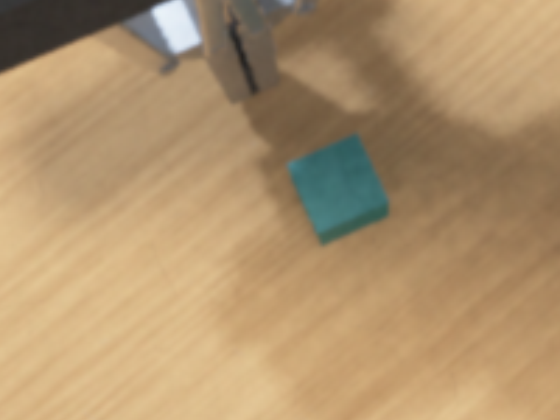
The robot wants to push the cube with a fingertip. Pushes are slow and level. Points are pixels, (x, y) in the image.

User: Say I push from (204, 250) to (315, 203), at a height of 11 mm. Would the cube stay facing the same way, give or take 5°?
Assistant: Yes.
